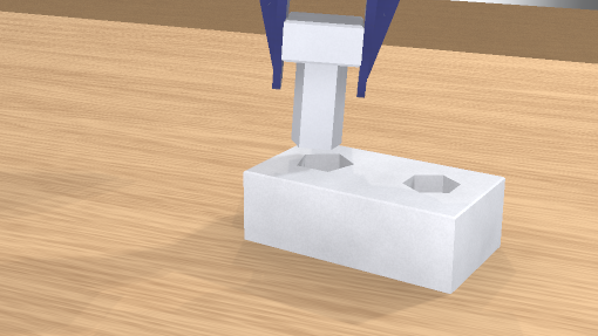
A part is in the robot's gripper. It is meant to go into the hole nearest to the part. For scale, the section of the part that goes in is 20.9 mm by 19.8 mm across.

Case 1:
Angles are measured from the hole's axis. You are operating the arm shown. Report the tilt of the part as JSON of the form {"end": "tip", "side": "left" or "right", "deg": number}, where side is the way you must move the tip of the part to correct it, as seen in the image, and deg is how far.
{"end": "tip", "side": "right", "deg": 4}
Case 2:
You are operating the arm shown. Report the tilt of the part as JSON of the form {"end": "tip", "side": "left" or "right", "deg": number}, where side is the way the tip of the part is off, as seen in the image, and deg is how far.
{"end": "tip", "side": "left", "deg": 4}
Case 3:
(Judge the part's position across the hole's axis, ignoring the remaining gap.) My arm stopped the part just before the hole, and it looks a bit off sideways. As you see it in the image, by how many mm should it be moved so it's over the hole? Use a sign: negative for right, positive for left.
-3.7 mm
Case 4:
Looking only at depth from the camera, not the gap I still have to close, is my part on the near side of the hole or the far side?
It's on the far side.
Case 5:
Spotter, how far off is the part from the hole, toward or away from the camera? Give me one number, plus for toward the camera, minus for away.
-3.4 mm
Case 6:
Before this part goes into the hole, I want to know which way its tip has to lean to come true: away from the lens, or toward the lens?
Away from the lens
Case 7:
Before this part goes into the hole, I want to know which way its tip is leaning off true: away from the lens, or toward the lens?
Toward the lens
